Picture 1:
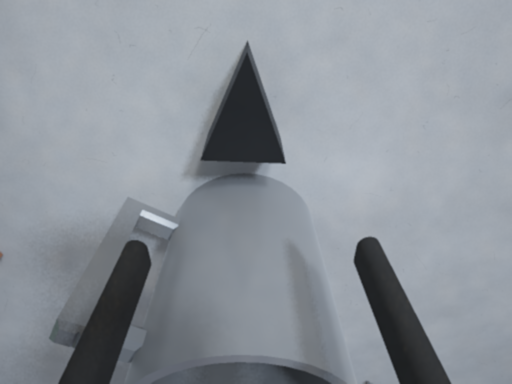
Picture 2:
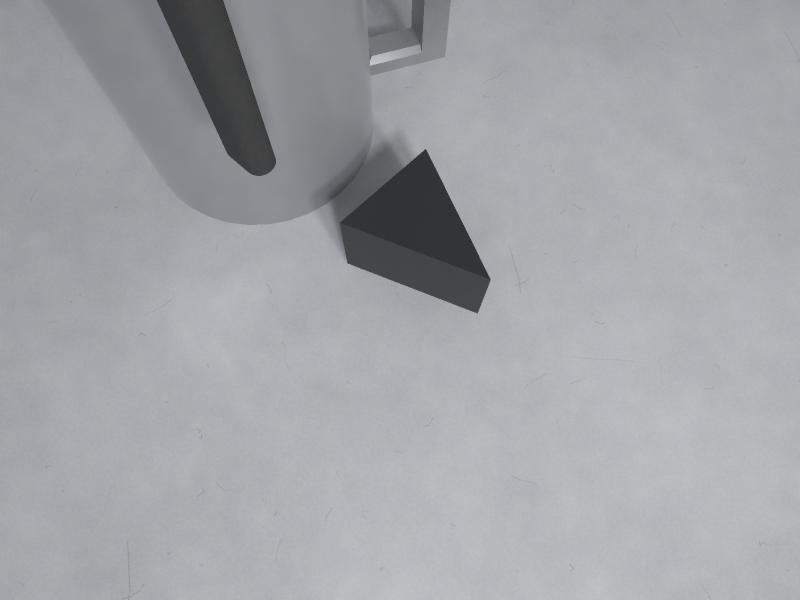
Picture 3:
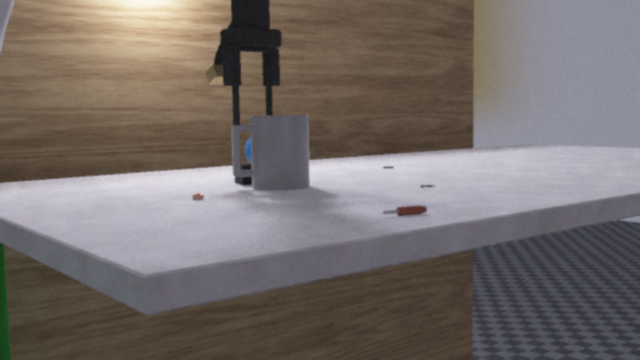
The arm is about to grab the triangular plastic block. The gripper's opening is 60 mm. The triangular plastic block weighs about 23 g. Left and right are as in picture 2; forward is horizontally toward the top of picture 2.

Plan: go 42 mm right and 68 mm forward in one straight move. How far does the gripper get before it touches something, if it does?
All the way
